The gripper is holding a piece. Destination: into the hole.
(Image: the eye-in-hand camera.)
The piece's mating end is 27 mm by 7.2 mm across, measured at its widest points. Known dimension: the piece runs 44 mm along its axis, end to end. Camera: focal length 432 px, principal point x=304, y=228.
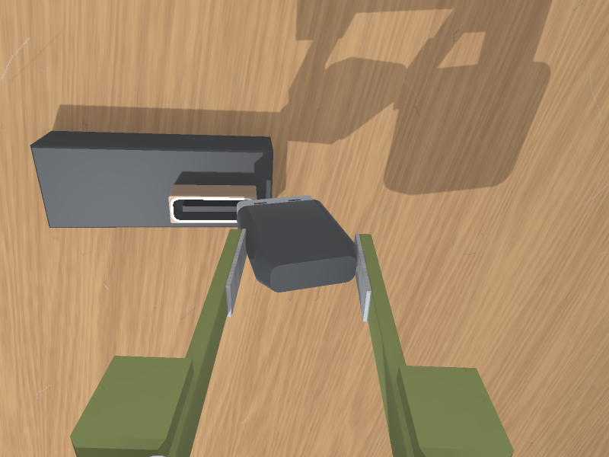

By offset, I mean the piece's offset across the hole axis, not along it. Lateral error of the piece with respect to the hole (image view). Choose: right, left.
Right

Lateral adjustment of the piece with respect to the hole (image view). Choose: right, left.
Left

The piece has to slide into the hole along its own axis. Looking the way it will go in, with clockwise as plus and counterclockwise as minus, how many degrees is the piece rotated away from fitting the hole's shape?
-2°

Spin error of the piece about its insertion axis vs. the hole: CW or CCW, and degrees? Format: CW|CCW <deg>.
CCW 2

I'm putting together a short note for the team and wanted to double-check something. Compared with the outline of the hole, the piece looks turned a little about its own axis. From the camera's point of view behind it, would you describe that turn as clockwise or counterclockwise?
Counterclockwise

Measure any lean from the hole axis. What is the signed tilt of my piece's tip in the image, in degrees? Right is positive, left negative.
-10°

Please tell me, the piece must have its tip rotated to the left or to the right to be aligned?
To the right.

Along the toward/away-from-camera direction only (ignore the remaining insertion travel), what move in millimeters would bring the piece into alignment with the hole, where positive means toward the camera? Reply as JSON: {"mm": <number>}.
{"mm": -3.0}
